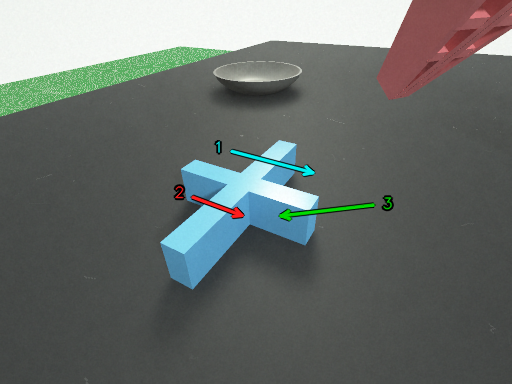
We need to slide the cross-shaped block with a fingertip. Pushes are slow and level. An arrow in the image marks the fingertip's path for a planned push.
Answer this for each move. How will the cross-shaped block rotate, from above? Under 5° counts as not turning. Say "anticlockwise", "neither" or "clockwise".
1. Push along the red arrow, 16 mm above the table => anticlockwise
